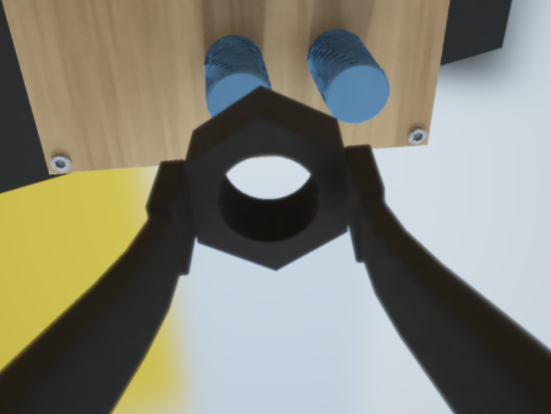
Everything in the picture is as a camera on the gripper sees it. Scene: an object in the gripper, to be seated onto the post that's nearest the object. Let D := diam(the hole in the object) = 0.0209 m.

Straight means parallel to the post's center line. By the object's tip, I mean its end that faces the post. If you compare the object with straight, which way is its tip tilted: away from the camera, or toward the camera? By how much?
Away from the camera, 3 degrees

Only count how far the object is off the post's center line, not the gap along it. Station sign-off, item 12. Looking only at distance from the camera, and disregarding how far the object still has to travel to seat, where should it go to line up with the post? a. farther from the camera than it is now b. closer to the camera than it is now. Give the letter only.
a

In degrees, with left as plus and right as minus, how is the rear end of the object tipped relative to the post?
+6°

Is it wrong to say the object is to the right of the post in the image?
No

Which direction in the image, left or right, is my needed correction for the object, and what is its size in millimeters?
Left, 4.1 mm

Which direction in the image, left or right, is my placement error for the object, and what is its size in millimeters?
Right, 4.1 mm
